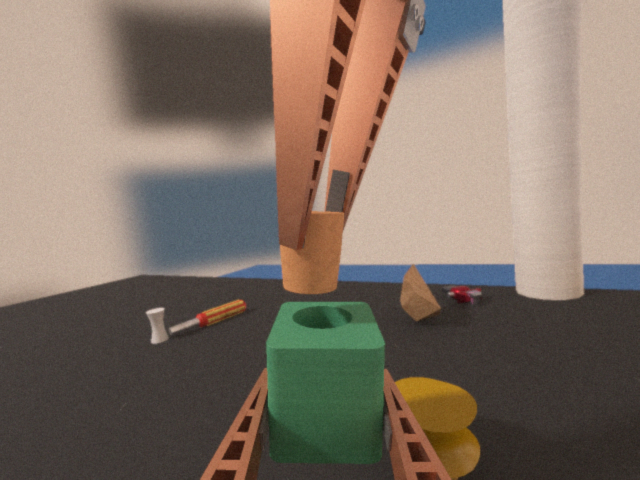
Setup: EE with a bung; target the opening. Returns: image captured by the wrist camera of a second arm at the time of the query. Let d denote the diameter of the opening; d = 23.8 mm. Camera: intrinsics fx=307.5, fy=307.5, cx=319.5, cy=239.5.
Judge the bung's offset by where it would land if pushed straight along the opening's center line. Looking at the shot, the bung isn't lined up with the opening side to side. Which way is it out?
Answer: Left
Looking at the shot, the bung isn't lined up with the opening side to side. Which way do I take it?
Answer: Right
